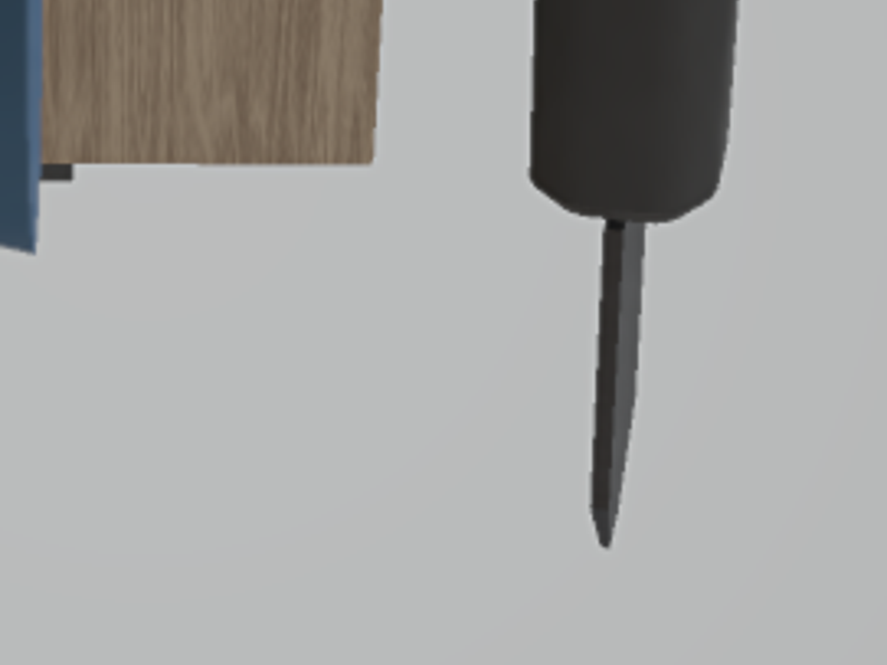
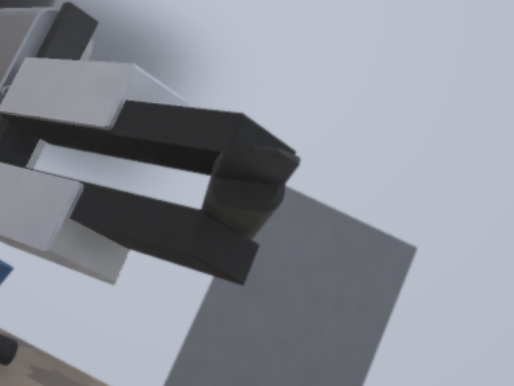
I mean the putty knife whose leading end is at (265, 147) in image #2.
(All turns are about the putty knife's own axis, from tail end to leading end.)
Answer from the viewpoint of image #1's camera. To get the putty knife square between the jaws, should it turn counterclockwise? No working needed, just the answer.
Yes
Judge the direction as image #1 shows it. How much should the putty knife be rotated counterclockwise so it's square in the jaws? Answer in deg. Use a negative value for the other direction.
17
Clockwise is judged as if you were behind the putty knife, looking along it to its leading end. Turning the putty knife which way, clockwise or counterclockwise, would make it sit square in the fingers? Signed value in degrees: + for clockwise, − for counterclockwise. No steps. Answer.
-17
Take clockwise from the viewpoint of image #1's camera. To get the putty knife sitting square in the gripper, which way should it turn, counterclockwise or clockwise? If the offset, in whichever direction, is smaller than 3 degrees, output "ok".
Counterclockwise
